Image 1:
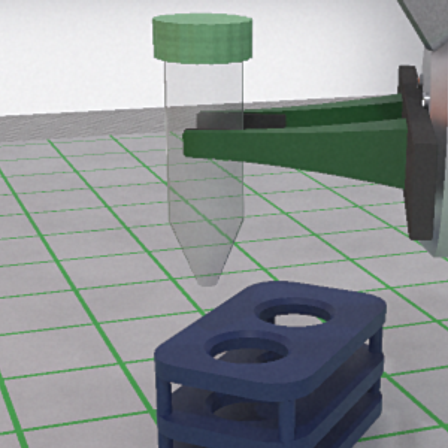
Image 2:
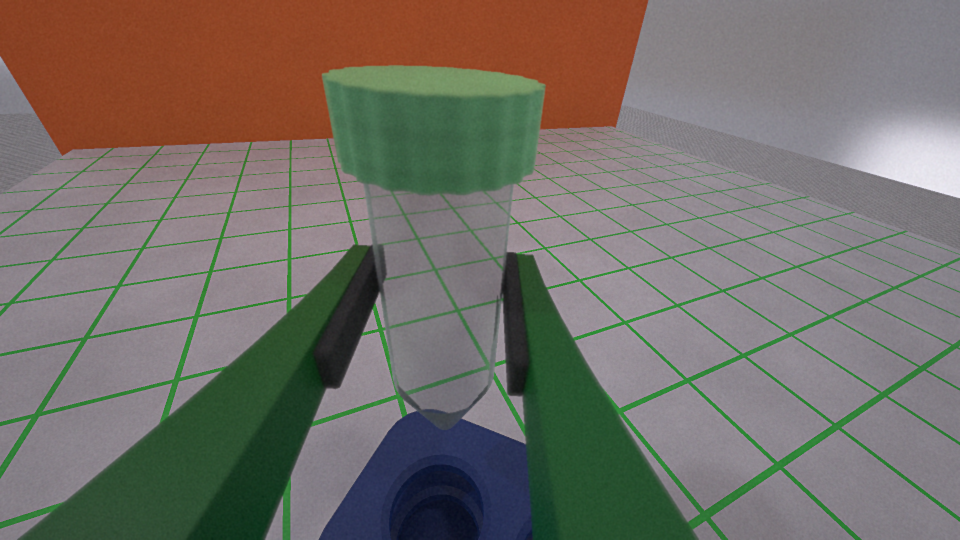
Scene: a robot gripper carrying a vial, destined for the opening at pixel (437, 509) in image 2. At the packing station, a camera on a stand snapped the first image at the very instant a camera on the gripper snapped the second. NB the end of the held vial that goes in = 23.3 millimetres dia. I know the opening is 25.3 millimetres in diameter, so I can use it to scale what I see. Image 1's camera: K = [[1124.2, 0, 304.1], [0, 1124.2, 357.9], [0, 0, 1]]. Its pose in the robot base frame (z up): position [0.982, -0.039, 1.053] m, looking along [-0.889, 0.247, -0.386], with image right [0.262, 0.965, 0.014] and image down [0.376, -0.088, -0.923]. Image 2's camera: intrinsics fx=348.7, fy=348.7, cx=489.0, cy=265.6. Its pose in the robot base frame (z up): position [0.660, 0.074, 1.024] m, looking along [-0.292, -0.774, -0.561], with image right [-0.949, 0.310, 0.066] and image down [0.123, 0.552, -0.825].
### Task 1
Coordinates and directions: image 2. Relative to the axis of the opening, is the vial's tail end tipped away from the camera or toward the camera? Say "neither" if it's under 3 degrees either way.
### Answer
neither

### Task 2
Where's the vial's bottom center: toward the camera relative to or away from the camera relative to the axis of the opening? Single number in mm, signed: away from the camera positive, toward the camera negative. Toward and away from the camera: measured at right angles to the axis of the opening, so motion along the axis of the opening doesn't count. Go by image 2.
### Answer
+13.0

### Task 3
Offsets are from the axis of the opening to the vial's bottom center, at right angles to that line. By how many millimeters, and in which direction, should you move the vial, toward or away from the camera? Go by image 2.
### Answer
13.0 mm toward the camera

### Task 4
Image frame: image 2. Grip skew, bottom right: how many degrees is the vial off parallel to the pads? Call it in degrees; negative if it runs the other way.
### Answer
0
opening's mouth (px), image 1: (249, 346)
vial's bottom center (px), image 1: (207, 283)
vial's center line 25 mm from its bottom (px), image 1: (205, 206)
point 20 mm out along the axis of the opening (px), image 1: (248, 287)
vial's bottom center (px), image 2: (445, 419)
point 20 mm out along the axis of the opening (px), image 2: (435, 472)
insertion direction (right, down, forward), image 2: [-0.07, 0.82, 0.56]
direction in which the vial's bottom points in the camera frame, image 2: [-0.06, 0.82, 0.56]
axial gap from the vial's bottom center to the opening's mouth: 20.4 mm
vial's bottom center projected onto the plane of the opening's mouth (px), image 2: (445, 459)
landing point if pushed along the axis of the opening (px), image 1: (208, 343)
